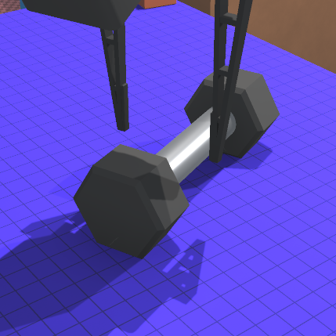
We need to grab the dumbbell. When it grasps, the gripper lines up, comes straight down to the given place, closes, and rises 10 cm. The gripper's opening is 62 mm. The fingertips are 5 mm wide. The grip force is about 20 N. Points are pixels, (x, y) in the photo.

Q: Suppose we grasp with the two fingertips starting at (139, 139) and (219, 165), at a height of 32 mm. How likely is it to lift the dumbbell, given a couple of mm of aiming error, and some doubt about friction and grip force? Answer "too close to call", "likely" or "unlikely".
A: too close to call
